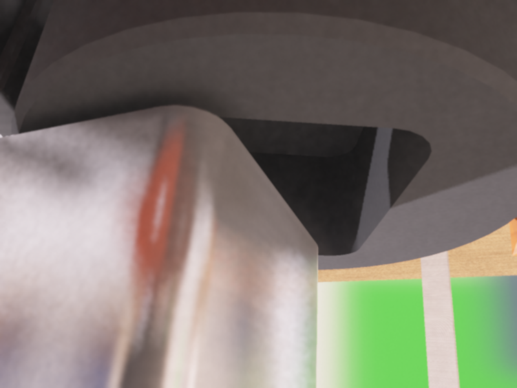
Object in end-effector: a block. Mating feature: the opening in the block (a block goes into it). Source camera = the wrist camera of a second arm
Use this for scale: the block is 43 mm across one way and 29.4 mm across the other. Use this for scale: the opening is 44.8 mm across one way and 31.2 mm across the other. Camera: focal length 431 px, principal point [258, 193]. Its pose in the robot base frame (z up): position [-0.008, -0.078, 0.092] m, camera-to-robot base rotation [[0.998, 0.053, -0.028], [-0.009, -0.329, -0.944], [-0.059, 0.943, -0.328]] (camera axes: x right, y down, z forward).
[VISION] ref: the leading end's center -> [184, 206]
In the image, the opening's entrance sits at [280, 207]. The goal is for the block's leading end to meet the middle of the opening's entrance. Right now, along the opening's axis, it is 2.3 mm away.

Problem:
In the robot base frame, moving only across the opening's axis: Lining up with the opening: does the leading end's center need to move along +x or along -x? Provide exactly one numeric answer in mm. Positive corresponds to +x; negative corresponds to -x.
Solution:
+13.4
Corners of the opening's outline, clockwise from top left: [140, 112], [449, 131], [352, 257], [193, 246]
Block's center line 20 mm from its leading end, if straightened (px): [161, 360]
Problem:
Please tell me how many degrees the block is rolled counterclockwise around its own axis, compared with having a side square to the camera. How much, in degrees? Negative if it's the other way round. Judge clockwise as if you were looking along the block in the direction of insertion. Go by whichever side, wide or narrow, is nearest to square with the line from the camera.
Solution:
+33
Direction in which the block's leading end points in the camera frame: [0.07, -0.90, 0.43]
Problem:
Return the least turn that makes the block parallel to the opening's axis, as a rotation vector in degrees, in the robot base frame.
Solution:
[1, 0, 0]
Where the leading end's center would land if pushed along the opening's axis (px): [186, 192]
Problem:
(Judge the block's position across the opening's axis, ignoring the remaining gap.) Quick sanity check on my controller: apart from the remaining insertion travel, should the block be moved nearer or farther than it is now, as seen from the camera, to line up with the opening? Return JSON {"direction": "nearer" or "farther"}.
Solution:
{"direction": "farther"}
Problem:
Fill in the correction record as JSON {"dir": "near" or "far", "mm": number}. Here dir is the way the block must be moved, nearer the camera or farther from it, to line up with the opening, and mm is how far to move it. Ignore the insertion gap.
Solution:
{"dir": "far", "mm": 2.5}
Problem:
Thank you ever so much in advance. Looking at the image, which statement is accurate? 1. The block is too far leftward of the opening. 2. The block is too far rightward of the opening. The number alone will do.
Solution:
1
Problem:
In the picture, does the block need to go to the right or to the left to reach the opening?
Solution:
It needs to go to the right.
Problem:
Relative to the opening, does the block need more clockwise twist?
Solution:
Yes.
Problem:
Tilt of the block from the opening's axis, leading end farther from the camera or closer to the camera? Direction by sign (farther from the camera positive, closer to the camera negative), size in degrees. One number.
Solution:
+1
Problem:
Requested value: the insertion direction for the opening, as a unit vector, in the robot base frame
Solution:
[0.01, -0.09, -1.00]
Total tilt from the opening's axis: 1°
